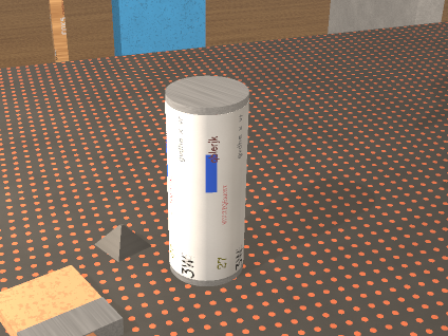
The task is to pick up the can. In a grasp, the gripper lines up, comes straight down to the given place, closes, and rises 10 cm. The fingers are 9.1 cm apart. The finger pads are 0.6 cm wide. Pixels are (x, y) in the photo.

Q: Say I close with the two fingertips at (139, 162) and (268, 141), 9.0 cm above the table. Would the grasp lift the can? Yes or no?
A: Yes
